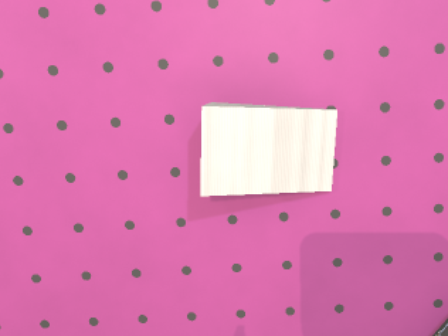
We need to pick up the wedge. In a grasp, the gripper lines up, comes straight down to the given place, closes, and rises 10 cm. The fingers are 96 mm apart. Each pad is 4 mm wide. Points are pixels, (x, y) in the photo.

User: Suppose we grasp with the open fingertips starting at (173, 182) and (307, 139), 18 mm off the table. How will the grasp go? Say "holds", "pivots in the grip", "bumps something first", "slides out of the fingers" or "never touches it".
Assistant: slides out of the fingers
